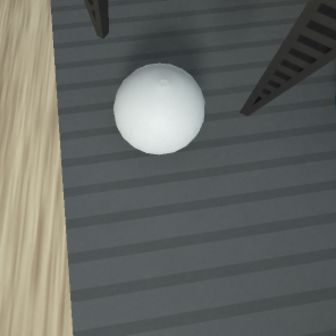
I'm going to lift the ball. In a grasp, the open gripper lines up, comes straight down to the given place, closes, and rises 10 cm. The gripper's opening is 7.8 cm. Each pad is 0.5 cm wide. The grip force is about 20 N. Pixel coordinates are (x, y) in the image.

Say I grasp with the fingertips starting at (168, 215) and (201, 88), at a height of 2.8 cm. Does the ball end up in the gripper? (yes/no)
no
